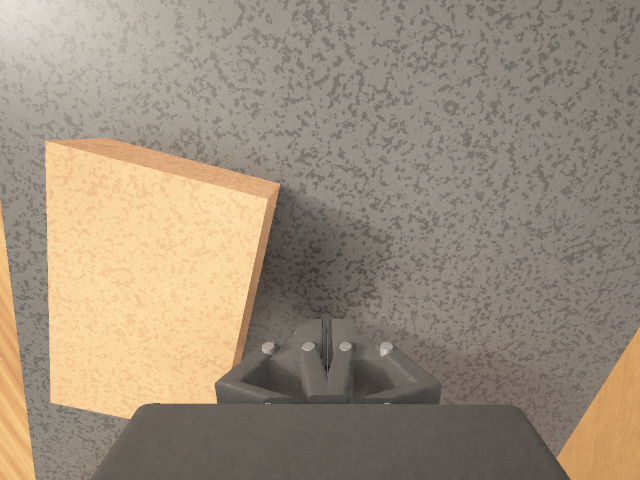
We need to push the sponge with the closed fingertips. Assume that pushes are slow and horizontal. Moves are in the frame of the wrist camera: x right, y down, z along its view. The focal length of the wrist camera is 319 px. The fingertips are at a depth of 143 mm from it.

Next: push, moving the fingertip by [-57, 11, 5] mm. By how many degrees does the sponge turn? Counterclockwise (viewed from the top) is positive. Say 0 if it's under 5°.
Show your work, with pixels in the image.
The push goes from [327, 338] to [203, 359].
In the image, it goes mostly left.
The center of mass is at [164, 293]. Projected to the push's height, it's at [167, 290].
The push's line passes below the center of mass.
Pushing left, below the center of mass, turns it clockwise.
Answer: -33
